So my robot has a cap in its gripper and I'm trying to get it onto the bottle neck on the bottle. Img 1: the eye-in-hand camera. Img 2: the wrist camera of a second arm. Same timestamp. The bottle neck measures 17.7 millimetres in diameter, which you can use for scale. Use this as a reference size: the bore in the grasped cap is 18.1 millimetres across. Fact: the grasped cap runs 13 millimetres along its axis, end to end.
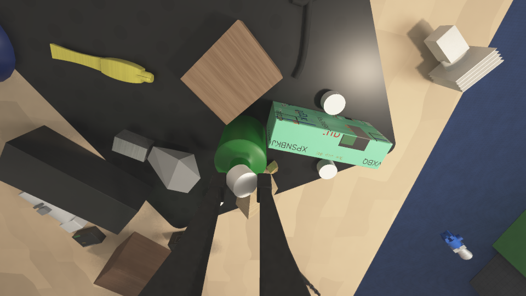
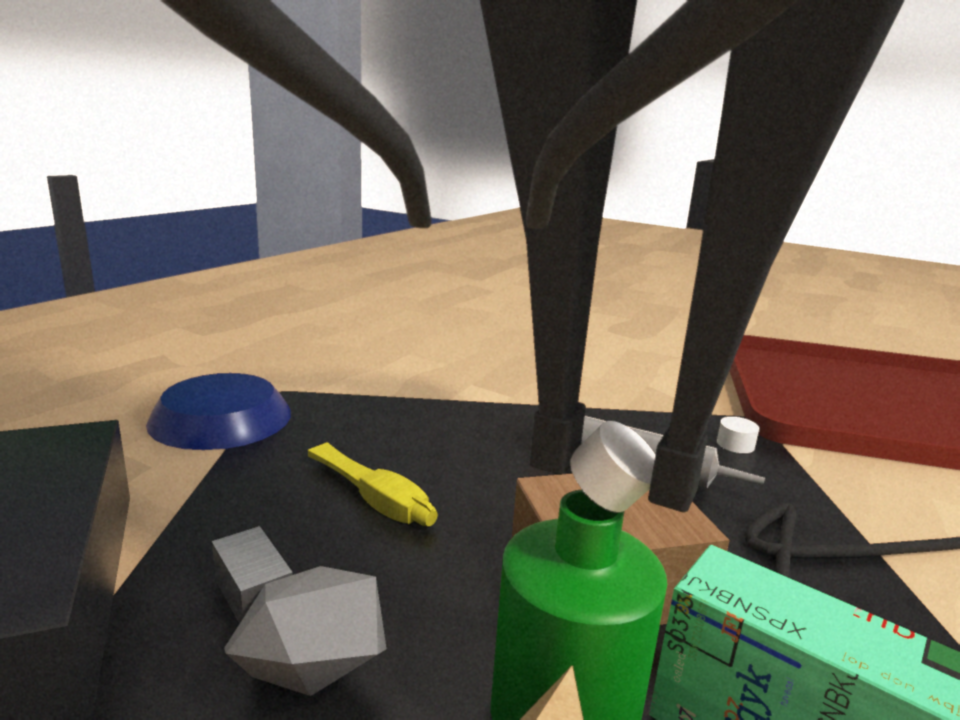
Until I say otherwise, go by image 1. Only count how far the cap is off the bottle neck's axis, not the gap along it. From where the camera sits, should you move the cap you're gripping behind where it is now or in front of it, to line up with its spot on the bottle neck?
Behind

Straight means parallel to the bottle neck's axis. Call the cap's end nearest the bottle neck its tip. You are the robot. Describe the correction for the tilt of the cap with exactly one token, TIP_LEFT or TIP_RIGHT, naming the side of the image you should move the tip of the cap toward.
TIP_RIGHT

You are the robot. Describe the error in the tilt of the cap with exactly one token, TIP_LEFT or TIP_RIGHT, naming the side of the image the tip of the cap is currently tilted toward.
TIP_LEFT

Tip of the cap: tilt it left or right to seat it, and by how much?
Right by 32°

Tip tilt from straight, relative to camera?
7° away from the camera.

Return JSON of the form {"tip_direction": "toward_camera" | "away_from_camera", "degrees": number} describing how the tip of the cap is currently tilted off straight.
{"tip_direction": "away_from_camera", "degrees": 7}

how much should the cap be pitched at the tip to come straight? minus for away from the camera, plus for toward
+7°
